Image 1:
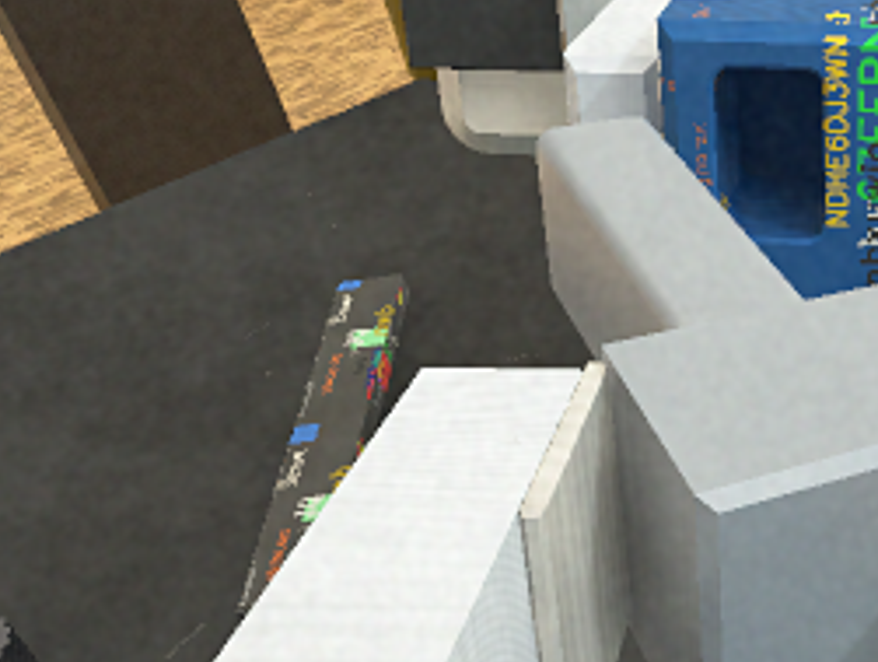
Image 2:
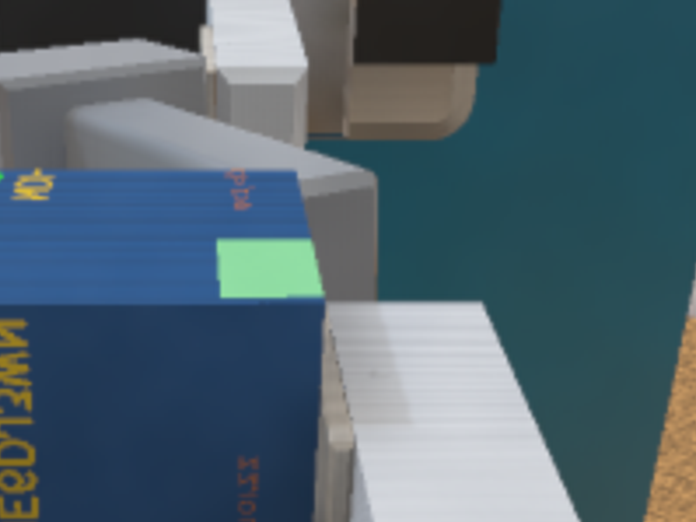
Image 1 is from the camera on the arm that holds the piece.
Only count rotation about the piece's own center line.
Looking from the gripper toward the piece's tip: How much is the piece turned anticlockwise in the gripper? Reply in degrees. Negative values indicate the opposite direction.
-2

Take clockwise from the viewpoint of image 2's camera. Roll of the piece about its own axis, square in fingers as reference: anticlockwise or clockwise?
anticlockwise

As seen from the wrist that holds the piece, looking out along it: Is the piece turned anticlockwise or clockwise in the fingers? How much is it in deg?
clockwise, 2°

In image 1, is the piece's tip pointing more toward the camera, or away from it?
away
